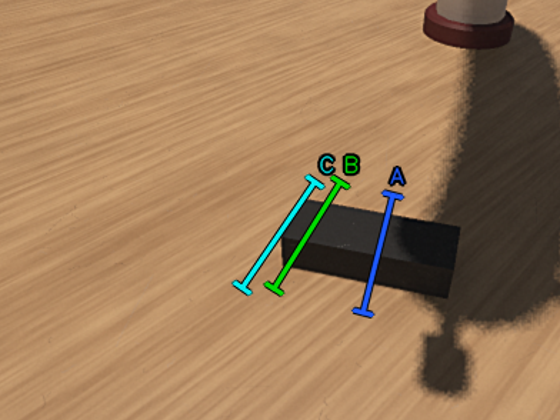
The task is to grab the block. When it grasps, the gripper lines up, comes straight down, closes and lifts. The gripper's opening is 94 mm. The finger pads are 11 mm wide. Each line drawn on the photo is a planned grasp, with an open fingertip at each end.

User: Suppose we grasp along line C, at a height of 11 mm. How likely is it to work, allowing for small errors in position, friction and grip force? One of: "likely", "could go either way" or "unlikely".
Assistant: unlikely
